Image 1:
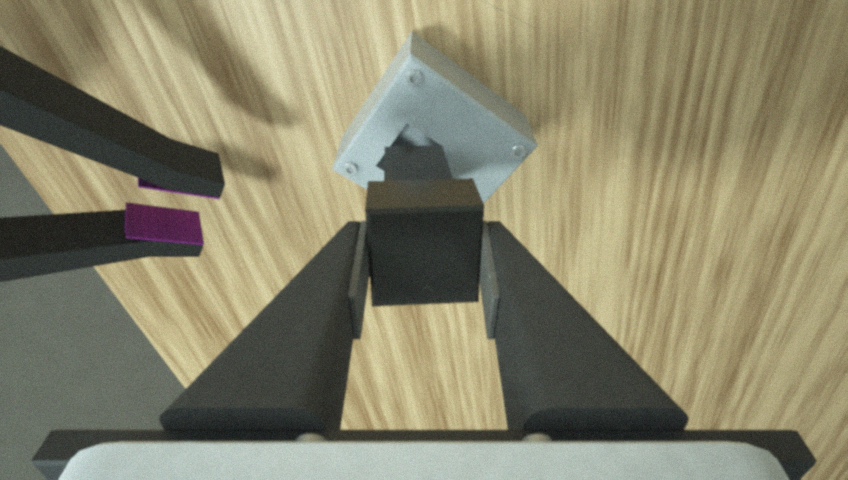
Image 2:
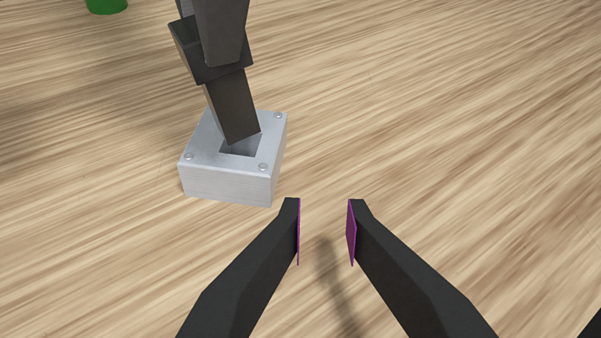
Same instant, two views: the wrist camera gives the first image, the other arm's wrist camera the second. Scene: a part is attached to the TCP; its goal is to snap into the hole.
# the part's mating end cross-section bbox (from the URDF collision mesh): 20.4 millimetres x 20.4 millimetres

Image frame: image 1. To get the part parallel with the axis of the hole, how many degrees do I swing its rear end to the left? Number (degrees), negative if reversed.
3
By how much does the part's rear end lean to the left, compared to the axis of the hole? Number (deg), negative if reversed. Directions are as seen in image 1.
-3
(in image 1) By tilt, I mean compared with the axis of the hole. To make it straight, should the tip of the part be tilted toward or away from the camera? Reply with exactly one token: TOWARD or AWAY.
TOWARD
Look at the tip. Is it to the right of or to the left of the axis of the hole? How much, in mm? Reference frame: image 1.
left, 0.2 mm
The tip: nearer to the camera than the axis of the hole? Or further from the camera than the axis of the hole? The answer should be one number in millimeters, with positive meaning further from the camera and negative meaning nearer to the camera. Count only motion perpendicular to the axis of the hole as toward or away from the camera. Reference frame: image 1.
-0.7
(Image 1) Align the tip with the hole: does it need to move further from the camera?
yes
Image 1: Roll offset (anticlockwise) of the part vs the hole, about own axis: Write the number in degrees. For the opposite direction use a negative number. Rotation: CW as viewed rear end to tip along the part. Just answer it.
35
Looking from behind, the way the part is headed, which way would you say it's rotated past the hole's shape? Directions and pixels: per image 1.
Counterclockwise.
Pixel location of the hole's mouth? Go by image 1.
(414, 160)
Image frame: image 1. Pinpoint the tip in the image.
(413, 171)
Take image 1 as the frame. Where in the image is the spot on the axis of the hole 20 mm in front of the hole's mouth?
(413, 187)
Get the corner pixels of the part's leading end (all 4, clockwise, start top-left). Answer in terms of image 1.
(388, 148), (438, 147), (437, 193), (390, 194)
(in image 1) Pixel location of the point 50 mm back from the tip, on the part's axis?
(422, 234)
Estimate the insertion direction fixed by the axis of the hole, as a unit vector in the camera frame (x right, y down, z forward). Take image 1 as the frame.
[0.00, -0.61, 0.79]
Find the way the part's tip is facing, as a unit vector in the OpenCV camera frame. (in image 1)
[-0.07, -0.47, 0.88]
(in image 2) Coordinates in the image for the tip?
(239, 130)
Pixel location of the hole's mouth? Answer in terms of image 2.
(241, 142)
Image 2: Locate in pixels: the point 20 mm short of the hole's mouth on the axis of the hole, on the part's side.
(238, 116)
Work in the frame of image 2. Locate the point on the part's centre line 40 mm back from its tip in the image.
(219, 70)
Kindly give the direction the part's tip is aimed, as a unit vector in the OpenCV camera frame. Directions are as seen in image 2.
[0.12, 0.65, 0.75]
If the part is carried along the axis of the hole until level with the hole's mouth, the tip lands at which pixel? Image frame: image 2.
(240, 142)
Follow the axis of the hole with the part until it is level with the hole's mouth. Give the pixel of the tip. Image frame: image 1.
(414, 158)
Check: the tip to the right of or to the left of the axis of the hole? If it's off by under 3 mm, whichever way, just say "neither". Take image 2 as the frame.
neither
